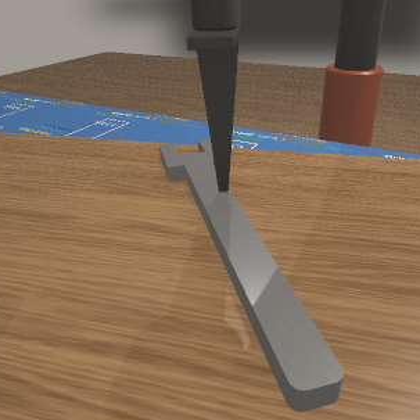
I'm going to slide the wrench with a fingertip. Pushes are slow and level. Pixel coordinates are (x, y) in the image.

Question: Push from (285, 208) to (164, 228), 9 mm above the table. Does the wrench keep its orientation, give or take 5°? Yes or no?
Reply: No
